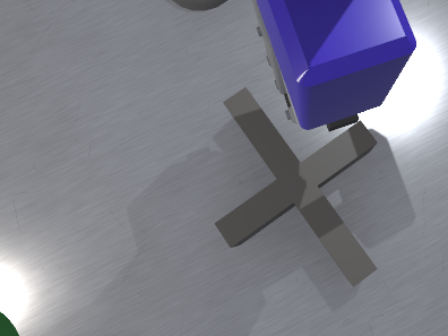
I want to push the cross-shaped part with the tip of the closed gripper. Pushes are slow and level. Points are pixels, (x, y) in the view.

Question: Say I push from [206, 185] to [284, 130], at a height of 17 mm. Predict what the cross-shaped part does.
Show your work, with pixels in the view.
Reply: In the view, it goes mostly right.
The center of mass is at [297, 185].
The push's line passes above the center of mass.
Pushing right, above the center of mass, turns it clockwise.
Answer: It slides, and turns clockwise by about 30° (seen from above).
